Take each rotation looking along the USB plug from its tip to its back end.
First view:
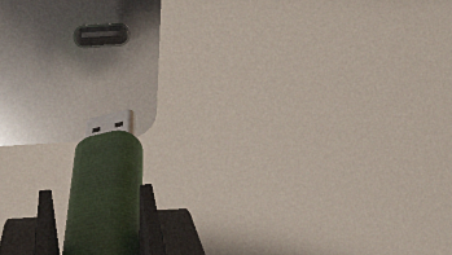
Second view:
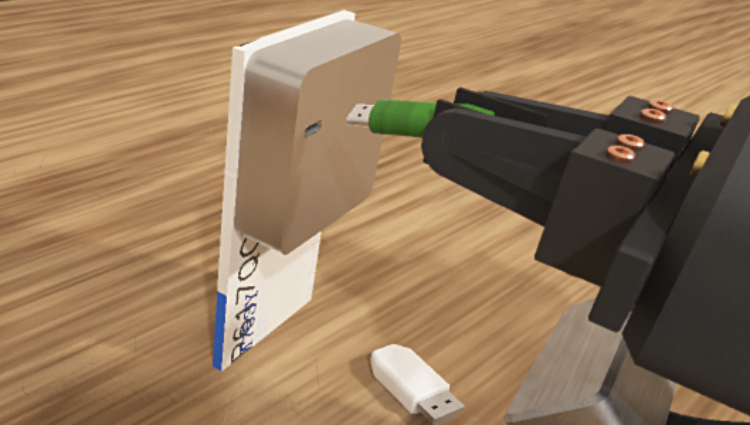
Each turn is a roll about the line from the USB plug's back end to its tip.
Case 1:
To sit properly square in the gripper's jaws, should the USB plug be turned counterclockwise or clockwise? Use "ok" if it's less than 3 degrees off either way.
Counterclockwise

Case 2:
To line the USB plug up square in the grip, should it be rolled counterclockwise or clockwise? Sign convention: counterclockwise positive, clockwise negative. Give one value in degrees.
18
